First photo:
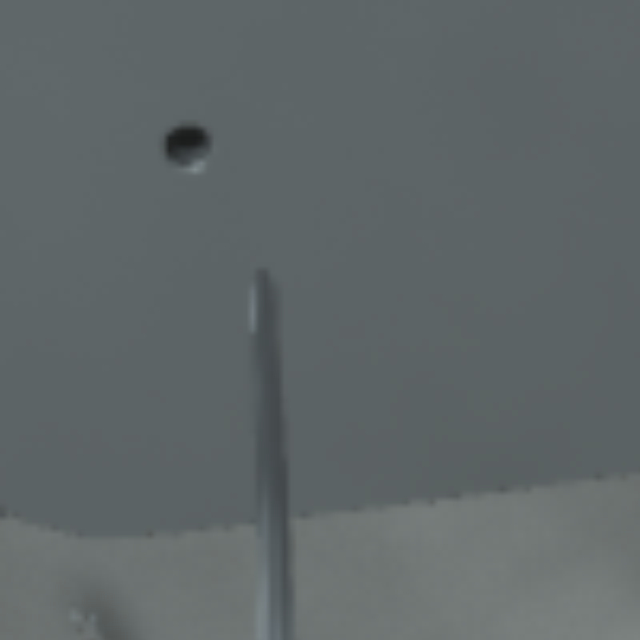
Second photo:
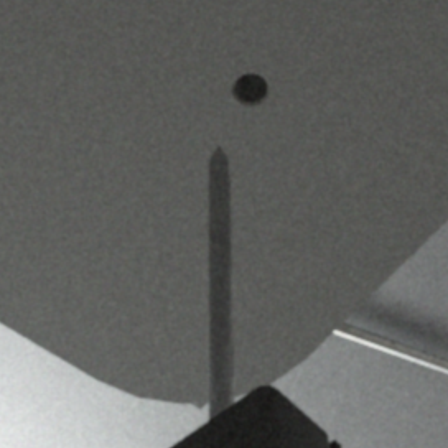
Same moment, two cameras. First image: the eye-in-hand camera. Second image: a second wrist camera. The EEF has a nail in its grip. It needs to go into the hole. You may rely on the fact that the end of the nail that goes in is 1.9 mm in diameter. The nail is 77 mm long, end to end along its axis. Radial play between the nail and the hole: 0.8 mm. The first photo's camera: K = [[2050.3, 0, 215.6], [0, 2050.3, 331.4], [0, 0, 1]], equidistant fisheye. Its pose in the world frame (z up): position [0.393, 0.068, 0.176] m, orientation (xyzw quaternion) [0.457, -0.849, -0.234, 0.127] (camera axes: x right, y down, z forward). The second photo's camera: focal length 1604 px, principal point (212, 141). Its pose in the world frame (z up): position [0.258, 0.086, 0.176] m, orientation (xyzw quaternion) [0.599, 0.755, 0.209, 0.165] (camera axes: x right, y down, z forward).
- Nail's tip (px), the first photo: (262, 268)
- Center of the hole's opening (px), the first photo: (188, 148)
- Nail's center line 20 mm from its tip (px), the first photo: (269, 424)
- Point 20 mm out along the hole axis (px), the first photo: (185, 271)
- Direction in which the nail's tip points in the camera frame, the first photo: [0.00, -0.51, 0.86]
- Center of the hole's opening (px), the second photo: (251, 89)
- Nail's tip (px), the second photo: (219, 147)
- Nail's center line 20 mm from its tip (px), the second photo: (220, 273)
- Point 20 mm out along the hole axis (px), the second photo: (255, 193)
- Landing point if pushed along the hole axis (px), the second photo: (218, 52)
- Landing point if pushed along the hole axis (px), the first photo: (257, 153)
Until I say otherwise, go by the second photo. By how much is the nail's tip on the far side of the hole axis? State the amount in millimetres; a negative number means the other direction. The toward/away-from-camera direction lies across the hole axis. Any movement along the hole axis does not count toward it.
-4.4
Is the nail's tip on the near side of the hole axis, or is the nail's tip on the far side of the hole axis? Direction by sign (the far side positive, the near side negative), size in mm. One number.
-4.4
